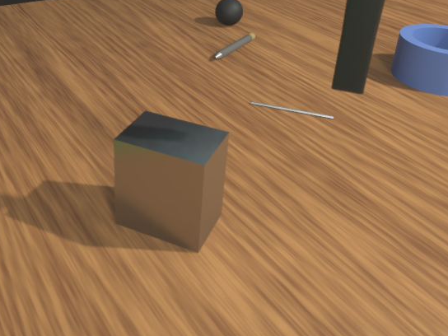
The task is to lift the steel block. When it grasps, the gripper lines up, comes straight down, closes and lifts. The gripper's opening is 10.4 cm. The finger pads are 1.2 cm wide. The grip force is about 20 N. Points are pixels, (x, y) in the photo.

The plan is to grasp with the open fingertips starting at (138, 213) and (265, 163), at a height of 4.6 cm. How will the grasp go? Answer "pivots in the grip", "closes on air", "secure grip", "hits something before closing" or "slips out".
slips out
